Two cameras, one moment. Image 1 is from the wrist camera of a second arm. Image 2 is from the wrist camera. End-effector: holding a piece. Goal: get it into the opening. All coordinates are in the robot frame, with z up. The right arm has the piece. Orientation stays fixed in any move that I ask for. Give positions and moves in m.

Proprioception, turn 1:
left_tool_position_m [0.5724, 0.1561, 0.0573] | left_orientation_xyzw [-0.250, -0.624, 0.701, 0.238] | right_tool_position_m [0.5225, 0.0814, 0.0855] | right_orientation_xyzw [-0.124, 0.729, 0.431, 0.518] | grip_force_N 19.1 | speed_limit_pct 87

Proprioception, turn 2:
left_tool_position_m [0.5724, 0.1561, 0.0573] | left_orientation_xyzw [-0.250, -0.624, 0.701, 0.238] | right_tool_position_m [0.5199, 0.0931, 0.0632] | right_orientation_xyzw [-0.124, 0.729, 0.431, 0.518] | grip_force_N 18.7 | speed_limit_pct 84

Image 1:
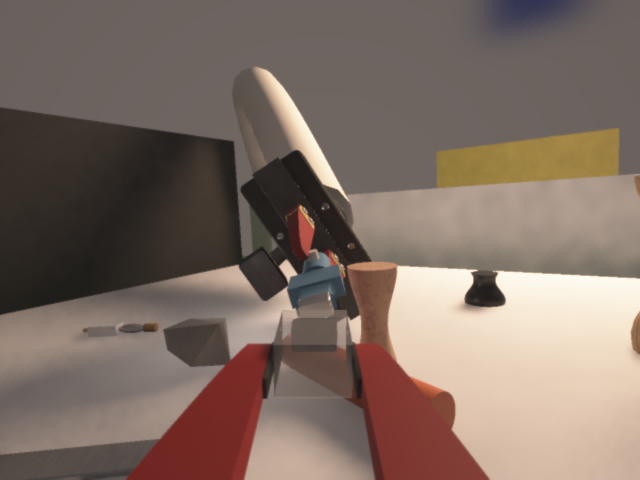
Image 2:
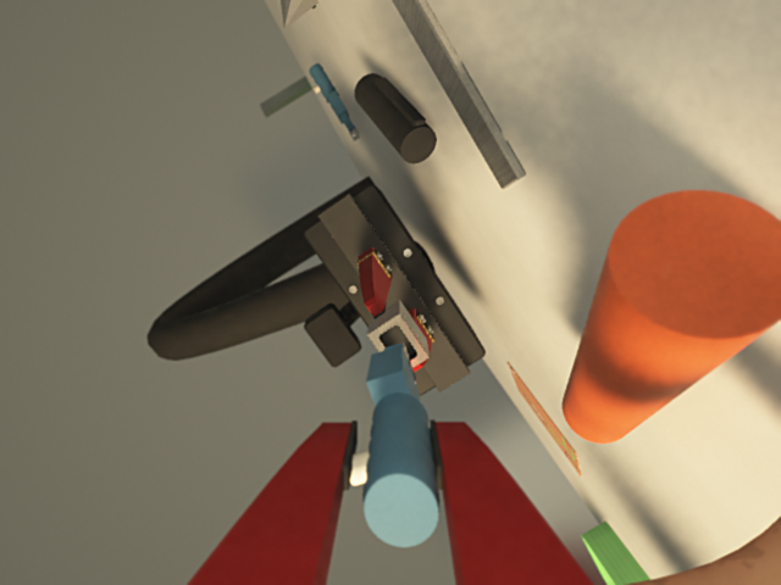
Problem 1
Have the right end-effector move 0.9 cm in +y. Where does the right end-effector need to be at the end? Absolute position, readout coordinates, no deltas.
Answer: [0.5199, 0.1021, 0.0632]
